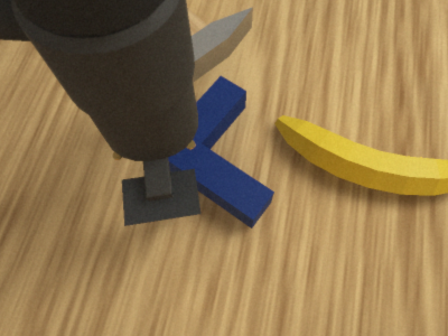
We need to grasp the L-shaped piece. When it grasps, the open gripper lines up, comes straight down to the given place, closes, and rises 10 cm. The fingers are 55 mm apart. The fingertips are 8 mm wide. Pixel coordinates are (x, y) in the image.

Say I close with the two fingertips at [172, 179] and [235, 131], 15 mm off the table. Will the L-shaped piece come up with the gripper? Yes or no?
Yes
